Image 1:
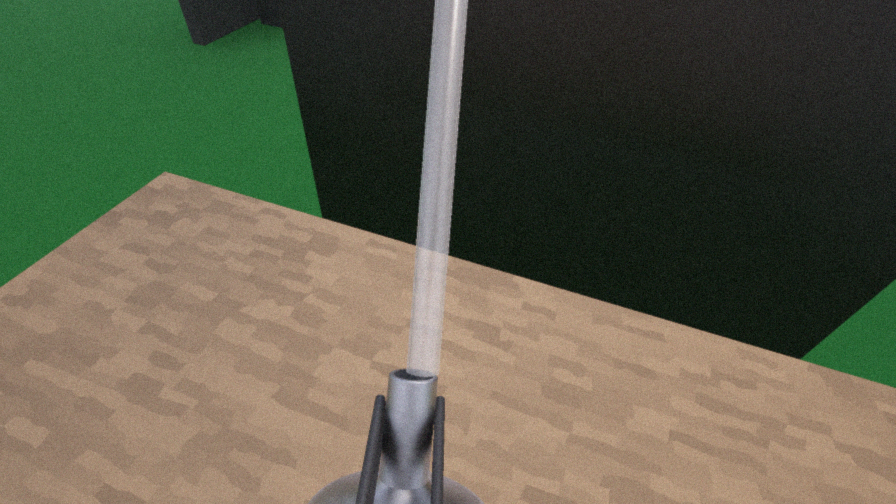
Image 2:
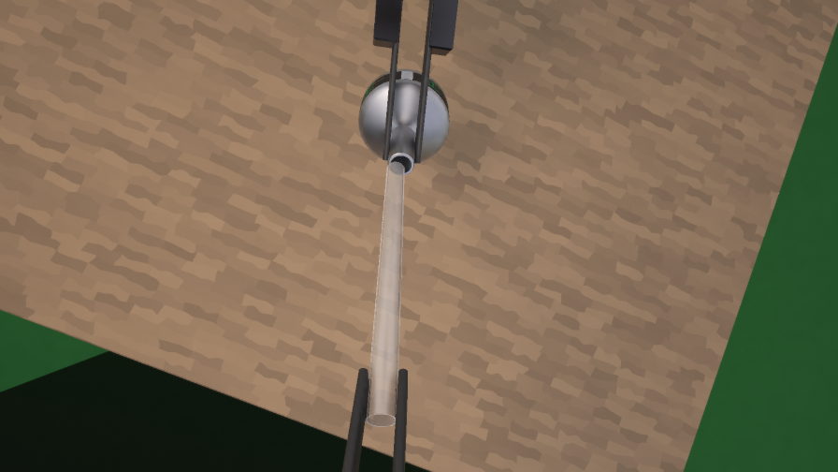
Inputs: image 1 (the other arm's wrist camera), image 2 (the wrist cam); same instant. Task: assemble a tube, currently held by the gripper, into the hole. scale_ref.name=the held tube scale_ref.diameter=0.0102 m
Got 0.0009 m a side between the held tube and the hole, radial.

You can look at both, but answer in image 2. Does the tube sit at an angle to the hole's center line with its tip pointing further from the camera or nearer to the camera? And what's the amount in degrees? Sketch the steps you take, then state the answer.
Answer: Tip at (395, 169)
50 mm back along its center line: (392, 227)
If it were straight, that would be at (390, 228)
The difference has a component of 0.9 px nearer to the camera
At about 1.53 px/mm, that's 0.9 / 1.53 = 0.6 mm
Its back end leans asin(0.6 / 50) = 1° that way, so its tip points further from the camera
Answer: further, 1°

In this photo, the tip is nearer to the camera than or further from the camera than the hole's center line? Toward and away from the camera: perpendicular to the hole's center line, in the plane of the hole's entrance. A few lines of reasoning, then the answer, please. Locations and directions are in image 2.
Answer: Image 2: tip at (395, 169), hole at (401, 164)
Image 1: tip at (422, 372), hole at (413, 374)
Let g be the gap along the axis, d the offset away from image 2's camera, and s the offset to the right in image 2
s ≈ -2.8 mm
In image 2 it looks 2.7 mm out along the axis: 0.56 g + 0.83 d + 0.01 s = 2.7
In image 1 it looks 1.1 mm out along the axis: 0.97 g + 0.26 d = 1.1
Solving: g = 0.3 mm, d = 3.1 mm
Answer: further

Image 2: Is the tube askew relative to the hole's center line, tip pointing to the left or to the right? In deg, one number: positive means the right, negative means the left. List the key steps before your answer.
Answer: Tip at (395, 169)
50 mm back along its center line: (392, 227)
If it were straight, that would be at (390, 228)
The difference has a component of 1.9 px to the right
At about 2.08 px/mm, that's 1.9 / 2.08 = 0.9 mm
Its back end leans asin(0.9 / 50) = 1° that way, so its tip points to the left
Answer: -1
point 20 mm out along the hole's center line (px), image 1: (419, 309)
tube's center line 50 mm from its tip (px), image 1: (435, 212)
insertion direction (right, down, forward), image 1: [-0.09, 1.00, -0.01]
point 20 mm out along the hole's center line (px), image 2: (399, 186)
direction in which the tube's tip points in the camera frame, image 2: [0.00, -0.68, 0.73]
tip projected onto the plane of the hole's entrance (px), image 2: (395, 169)
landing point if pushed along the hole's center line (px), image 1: (422, 372)

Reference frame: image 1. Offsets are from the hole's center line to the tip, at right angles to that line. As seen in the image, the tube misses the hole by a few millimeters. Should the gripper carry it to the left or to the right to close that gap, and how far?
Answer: To the left, 2.7 mm

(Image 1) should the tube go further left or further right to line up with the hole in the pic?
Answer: further left
